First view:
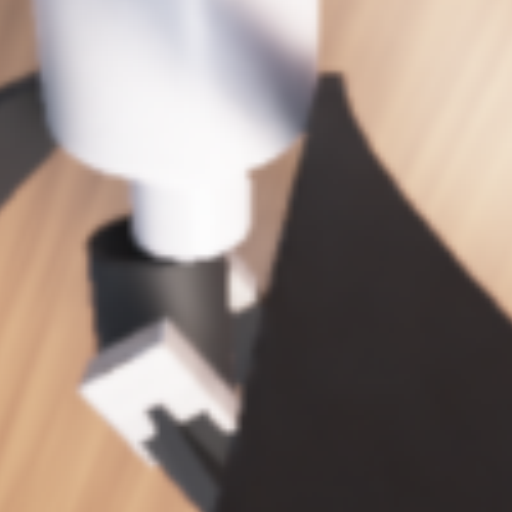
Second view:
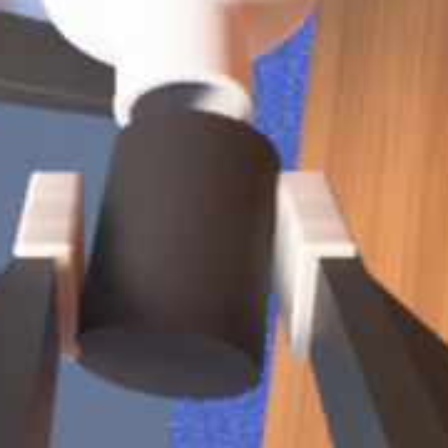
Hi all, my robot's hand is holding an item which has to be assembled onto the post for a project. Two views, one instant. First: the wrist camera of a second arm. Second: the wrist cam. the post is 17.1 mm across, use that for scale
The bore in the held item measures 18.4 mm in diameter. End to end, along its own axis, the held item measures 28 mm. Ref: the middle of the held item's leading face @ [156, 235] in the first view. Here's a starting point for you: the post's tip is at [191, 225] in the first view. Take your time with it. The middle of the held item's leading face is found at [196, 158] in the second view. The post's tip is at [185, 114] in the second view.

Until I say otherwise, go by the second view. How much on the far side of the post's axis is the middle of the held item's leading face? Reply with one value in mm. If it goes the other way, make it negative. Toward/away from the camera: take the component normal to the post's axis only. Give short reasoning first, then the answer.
The second view: leading end at [196, 158], post at [185, 114]
The first view: leading end at [156, 235], post at [191, 225]
Let g be the gap along the axis, d the offset away from the second view's camera, and s the offset to the right in the second view
s ≈ 1.2 mm
In the second view it looks 5.6 mm out along the axis: 0.83 g + 0.56 d = 5.6
In the first view it looks -5.4 mm across the axis (right is positive): -0.97 d + 0.25 s = -5.4
Solving: g = 2.8 mm, d = 5.9 mm
Answer: +5.9

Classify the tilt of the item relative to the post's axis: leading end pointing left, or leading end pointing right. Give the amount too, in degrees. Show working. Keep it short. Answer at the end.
Leading end at [196, 158]
20 mm back along its center line: [175, 300]
If it were straight, that would be at [202, 305]
The difference has a component of 26.9 px left
At about 8.63 px/mm, that's 26.9 / 8.63 = 3.1 mm
Its back end leans asin(3.1 / 20) = 9° that way, so its leading end points right
Answer: Right, 9°

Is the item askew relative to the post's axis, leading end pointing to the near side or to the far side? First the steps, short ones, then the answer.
If it were straight, the item would be seen about 59° from end-on
It's seen about 57° from end-on
Its back end leans 59 - 57 = 2° to the near side, so its leading end points to the far side
Answer: Far side
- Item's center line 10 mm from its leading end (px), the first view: [161, 294]
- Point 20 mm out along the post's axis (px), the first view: [197, 332]
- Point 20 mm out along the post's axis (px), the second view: [190, 261]
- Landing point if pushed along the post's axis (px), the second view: [195, 139]
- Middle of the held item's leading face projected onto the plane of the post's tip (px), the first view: [155, 219]

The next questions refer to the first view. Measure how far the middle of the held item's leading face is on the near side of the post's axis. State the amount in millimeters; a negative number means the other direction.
-2.7

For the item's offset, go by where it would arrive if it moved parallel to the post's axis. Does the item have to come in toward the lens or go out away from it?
in
